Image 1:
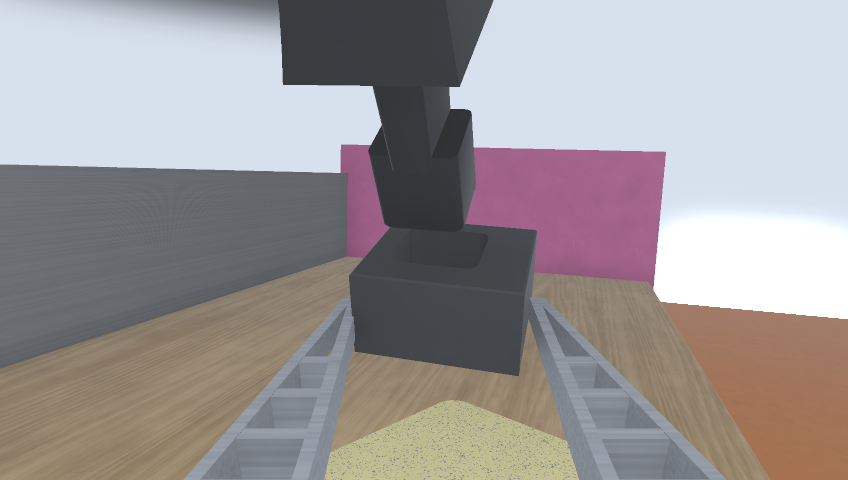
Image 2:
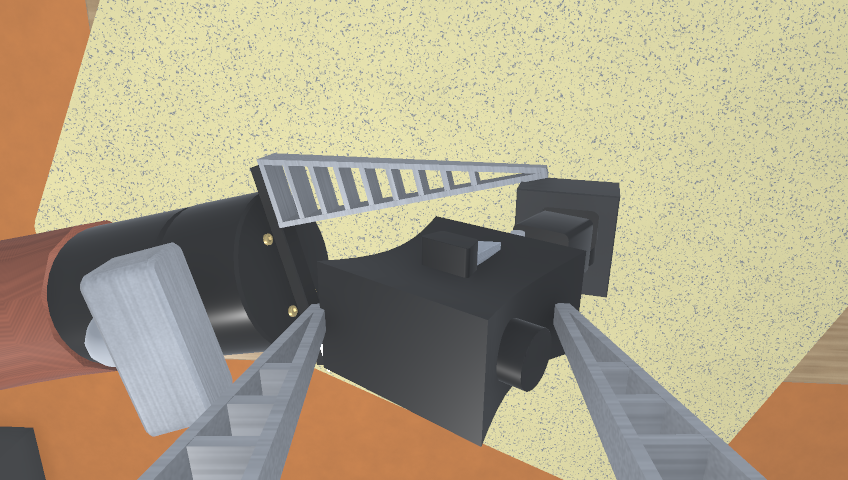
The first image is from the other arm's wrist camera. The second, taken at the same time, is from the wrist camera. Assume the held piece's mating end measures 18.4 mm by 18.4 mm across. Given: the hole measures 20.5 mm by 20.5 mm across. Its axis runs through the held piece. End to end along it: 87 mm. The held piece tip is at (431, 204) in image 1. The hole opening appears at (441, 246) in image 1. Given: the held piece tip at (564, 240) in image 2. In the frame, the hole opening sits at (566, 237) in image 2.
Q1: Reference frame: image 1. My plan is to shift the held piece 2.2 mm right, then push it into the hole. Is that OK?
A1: No. Tilt the held piece's tail end 6° right and 19° farther from the camera, pivoting on its tip. Then make that move, and push it straight in.

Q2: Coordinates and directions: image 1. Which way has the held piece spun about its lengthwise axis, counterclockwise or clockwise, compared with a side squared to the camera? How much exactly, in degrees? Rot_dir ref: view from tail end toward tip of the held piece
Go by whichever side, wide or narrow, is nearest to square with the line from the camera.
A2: Clockwise, 18°

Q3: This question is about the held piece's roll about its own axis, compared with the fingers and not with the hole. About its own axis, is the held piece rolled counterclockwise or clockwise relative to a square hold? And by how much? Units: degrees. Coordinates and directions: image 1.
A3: Clockwise, 1°
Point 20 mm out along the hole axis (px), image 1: (441, 164)
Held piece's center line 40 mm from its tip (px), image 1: (408, 33)
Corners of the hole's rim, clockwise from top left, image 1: (411, 226), (490, 233), (476, 269), (386, 260)
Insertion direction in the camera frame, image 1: [0.01, 0.91, 0.41]
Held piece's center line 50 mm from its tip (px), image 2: (485, 290)
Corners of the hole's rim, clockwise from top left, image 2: (539, 206), (600, 211), (593, 267), (535, 260)
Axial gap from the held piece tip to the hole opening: 10.3 mm
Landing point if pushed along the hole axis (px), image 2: (567, 230)
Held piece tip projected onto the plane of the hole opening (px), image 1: (431, 245)

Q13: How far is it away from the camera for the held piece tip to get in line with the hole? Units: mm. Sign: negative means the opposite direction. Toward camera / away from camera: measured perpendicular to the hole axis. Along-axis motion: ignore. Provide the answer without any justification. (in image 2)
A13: 2.3

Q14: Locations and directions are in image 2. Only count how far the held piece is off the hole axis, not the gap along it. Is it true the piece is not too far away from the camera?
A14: Yes
